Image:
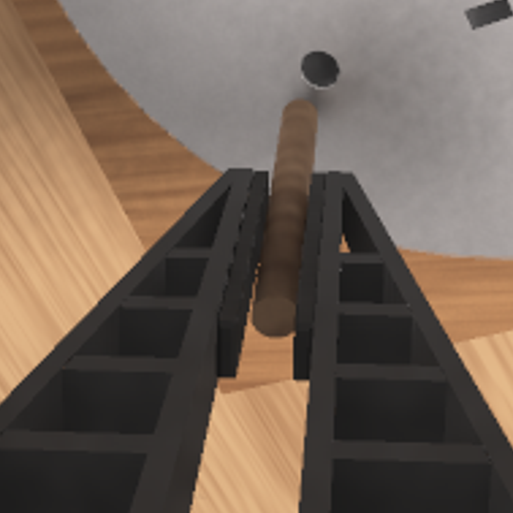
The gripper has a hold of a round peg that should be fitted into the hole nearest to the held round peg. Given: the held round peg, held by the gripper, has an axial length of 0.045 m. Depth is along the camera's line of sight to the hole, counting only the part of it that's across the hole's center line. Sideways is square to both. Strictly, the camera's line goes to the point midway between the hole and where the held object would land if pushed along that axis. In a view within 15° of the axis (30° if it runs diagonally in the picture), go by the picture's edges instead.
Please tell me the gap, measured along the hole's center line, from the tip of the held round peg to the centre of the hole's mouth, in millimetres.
1.9

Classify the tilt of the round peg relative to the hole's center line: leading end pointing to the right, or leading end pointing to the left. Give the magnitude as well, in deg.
12° left

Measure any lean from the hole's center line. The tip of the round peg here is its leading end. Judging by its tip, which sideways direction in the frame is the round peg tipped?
Left

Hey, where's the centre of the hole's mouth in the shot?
x=319, y=69

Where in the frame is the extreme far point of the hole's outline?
x=310, y=84

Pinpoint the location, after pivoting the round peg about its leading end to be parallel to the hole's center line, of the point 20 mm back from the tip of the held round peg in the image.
x=254, y=186

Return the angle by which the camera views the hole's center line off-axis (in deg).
29

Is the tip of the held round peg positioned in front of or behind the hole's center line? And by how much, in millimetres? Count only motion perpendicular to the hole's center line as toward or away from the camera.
7.0 mm behind

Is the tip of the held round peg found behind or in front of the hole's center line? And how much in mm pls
7.0 mm behind

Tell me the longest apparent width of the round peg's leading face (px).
36

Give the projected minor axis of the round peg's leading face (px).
32

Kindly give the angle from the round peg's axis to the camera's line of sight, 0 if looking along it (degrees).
28

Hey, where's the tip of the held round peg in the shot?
x=300, y=115

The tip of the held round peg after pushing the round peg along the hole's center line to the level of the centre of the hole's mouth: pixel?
x=303, y=109
